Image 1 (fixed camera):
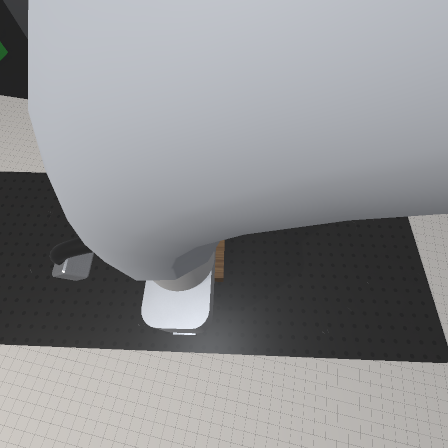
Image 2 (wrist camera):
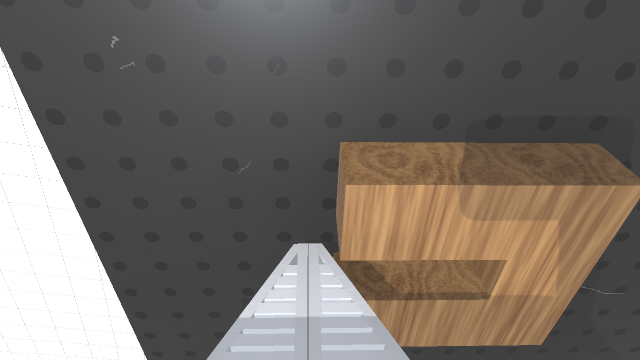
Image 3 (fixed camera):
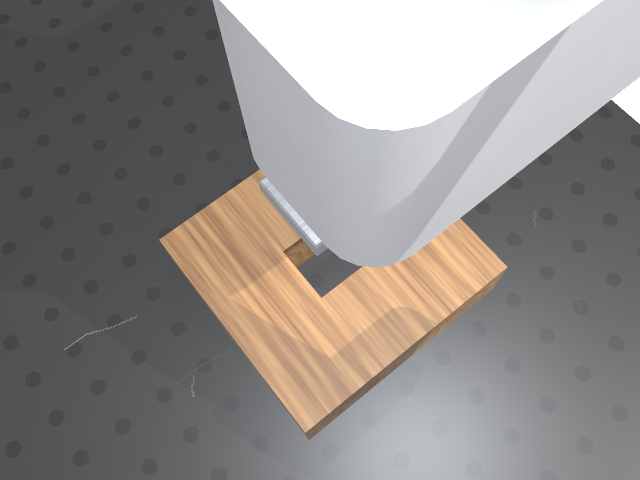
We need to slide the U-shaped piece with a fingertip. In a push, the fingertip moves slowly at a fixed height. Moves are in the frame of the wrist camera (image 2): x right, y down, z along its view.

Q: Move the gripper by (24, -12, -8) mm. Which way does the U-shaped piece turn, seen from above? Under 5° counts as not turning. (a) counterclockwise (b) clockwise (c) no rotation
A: b
